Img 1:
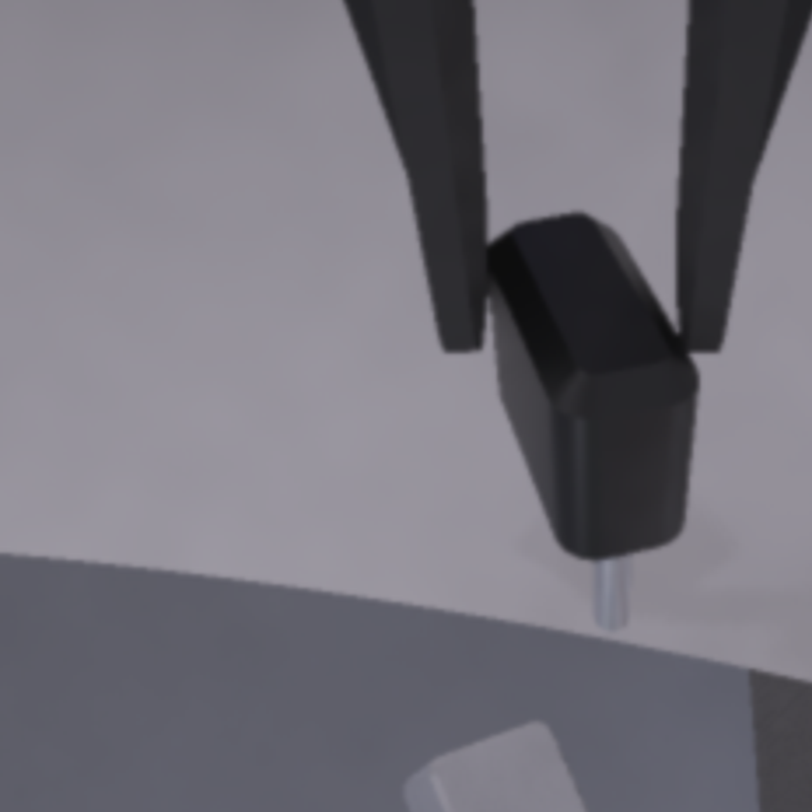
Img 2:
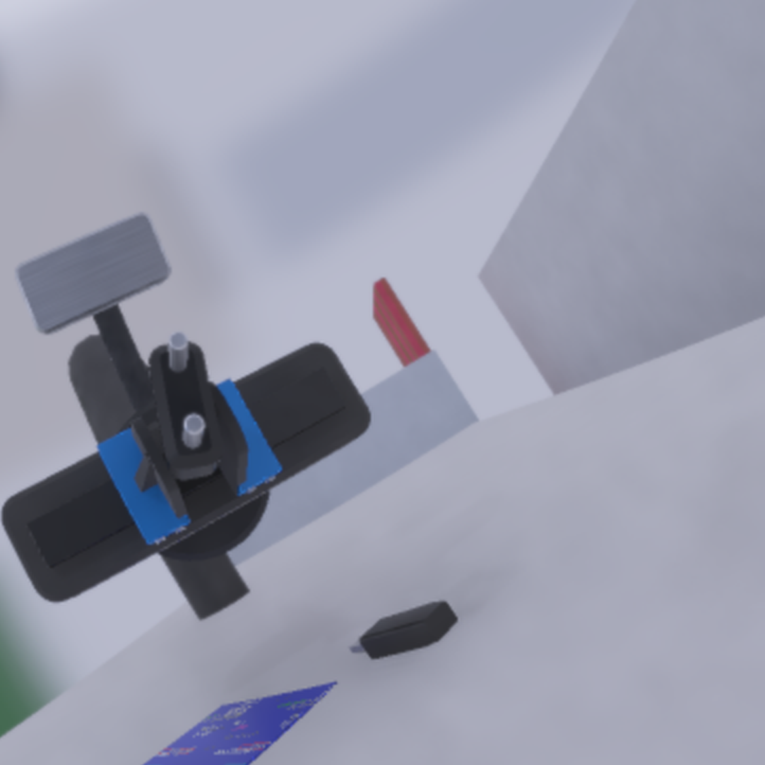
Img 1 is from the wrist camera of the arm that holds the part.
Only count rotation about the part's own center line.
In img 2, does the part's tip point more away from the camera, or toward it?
toward
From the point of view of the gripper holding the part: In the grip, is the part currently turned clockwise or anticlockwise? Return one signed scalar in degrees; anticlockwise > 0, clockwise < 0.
17
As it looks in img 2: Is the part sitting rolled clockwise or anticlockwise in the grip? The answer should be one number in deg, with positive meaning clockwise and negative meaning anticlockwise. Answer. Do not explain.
17
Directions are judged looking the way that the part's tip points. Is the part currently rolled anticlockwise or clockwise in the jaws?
anticlockwise
